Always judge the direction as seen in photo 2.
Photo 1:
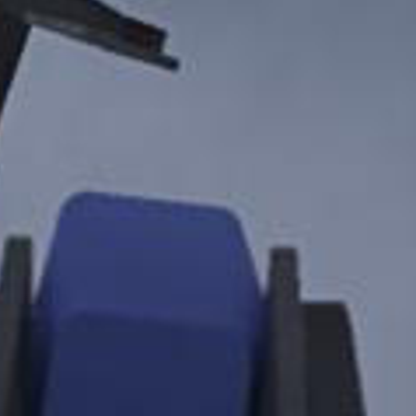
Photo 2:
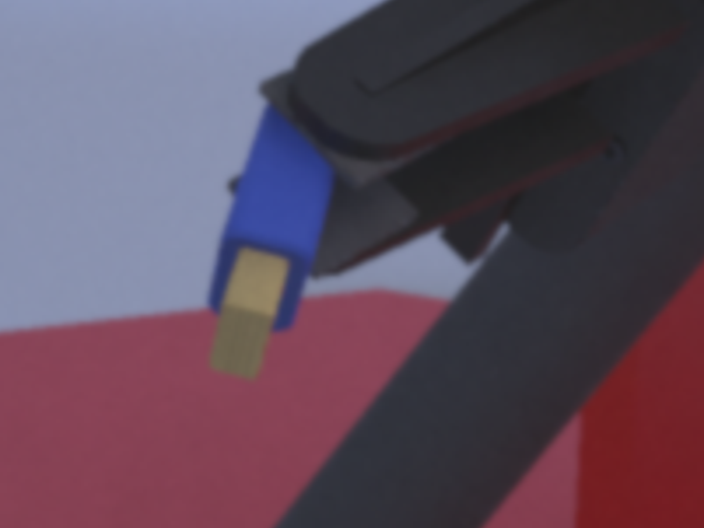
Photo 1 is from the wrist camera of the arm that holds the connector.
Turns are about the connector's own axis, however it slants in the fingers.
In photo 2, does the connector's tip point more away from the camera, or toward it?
Toward

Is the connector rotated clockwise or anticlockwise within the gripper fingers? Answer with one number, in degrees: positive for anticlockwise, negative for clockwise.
4
